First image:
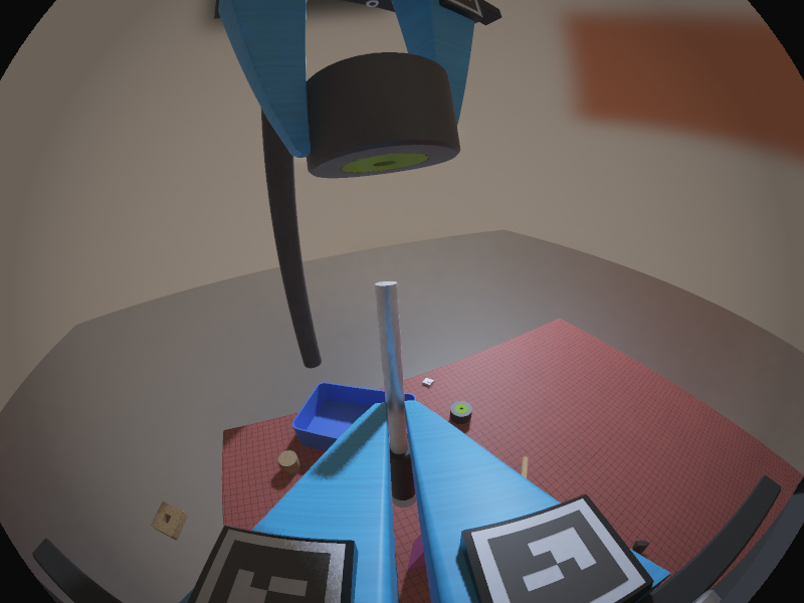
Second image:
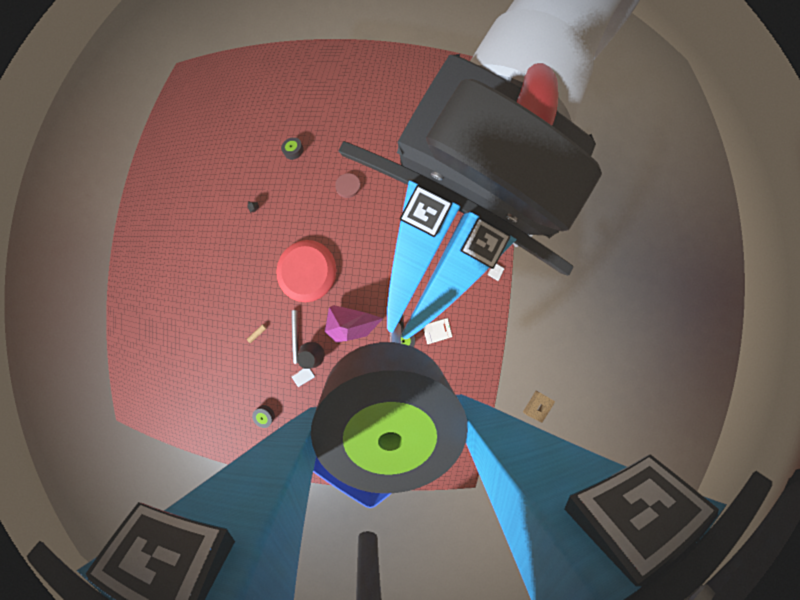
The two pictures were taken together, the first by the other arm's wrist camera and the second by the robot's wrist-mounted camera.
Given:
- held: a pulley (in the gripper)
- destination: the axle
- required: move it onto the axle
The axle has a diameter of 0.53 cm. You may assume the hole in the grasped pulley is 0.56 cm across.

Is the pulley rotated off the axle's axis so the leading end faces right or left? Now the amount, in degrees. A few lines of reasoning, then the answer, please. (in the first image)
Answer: Leading end at x=384, y=163
10 mm back along its center line: x=379, y=124
If it were straight, that would be at x=382, y=125
The difference has a component of 3.2 px left
At about 4.22 px/mm, that's 3.2 / 4.22 = 0.8 mm
Its rear end leans asin(0.8 / 10) = 5° that way, so its leading end points right
So: 5° right
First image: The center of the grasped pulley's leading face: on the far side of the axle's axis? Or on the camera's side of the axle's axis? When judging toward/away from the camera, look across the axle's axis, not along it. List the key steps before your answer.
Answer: The first image: leading end at x=384, y=163, axle at x=386, y=283
The second image: leading end at x=386, y=399, axle at x=394, y=361
Let g be the gap along the axis, d the offset away from the first image's camera, and s the offset to the right in the first image
s ≈ 1.5 mm
In the first image it looks 28.3 mm out along the axis: 0.98 g + 0.2 d = 28.3
In the second image it looks 11.2 mm out along the axis: 0.37 g + 0.84 d - 0.39 s = 11.2
Solving: g = 28.6 mm, d = 1.4 mm
So: far side
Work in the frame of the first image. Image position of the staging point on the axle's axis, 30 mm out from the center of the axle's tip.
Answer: x=377, y=156
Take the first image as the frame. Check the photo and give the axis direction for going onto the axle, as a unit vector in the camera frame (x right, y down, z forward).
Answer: [0.06, 0.96, 0.26]
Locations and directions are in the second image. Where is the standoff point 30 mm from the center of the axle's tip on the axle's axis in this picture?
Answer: x=393, y=400
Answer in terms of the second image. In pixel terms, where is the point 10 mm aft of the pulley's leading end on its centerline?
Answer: x=388, y=418
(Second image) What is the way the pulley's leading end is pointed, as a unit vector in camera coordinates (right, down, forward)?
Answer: [-0.09, -0.16, 0.98]
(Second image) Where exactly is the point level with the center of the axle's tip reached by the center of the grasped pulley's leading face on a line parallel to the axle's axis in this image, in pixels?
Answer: x=389, y=363
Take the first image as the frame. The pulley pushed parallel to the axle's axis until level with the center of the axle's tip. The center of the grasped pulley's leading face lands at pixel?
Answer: x=392, y=281
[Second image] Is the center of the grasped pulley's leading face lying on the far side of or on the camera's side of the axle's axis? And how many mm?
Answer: 0.9 mm to the far side
